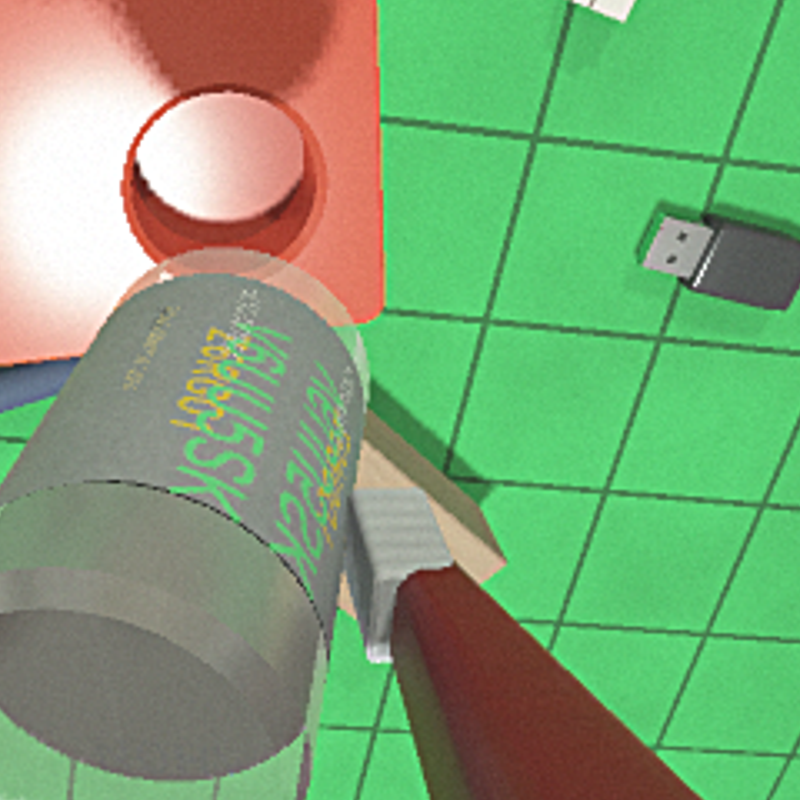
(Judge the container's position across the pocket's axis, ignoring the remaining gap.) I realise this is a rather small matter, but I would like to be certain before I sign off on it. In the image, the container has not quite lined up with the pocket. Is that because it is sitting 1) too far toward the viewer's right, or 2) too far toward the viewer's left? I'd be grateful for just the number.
2

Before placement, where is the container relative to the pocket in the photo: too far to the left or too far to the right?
It's too far to the left.

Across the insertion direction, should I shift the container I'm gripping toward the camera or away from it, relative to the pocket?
I should shift it away from the camera.

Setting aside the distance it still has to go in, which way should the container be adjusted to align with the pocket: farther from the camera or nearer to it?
Farther

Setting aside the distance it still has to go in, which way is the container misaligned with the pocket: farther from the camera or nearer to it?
Nearer

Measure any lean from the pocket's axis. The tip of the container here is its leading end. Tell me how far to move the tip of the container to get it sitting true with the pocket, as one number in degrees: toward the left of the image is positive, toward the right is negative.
14°

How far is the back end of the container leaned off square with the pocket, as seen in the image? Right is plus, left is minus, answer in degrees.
-14°
